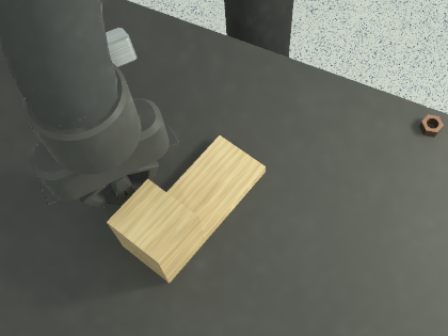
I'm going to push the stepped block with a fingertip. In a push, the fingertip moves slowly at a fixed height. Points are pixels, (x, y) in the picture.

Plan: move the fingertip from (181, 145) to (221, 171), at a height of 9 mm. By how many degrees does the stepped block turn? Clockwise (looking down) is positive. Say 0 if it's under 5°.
22
